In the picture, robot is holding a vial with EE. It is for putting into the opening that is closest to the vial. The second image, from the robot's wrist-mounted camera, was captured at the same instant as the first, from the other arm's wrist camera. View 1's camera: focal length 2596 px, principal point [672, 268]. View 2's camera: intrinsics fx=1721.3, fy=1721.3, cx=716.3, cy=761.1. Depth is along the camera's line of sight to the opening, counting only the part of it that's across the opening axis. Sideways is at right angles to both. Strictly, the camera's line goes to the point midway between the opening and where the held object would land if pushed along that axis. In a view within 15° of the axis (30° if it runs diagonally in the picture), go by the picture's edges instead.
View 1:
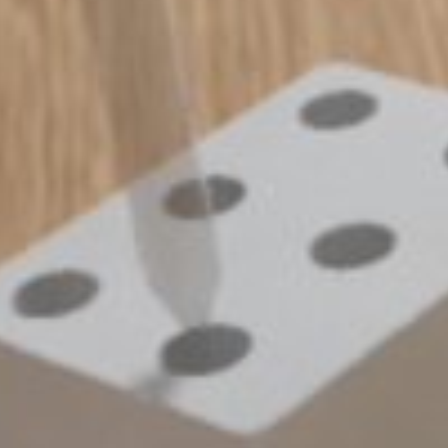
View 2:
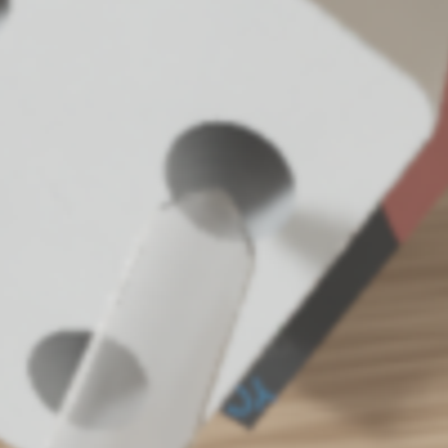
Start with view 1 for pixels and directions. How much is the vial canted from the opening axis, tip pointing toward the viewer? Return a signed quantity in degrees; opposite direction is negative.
0
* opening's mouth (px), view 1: [205, 349]
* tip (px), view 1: [196, 330]
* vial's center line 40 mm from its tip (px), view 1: [137, 61]
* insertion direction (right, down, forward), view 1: [0.09, 0.84, 0.53]
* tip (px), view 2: [217, 201]
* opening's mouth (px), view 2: [230, 182]
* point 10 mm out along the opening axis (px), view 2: [210, 234]
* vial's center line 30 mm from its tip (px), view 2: [151, 373]
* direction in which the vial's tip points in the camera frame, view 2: [-0.02, -0.71, 0.71]
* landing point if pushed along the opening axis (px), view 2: [222, 189]
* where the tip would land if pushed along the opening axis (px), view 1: [200, 346]
